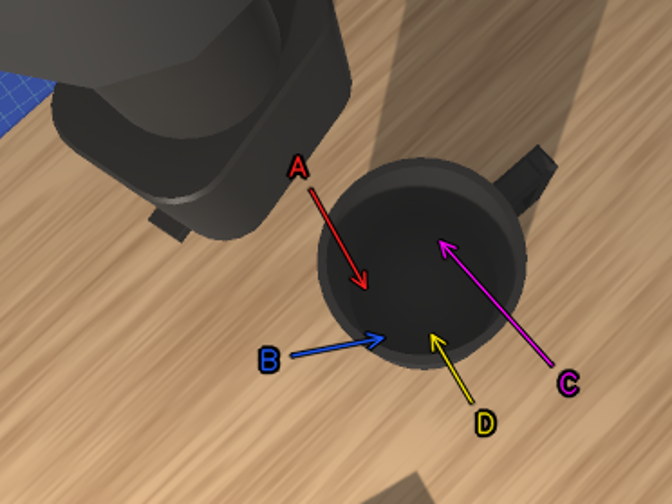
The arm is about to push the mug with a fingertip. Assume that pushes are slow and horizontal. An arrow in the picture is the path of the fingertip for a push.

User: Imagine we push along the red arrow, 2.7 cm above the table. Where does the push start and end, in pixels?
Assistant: From (310, 189) to (365, 287)

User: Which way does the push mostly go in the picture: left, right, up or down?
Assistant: down

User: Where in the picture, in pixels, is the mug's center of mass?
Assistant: (433, 269)

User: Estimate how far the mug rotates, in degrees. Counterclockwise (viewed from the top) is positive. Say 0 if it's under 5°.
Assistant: 20
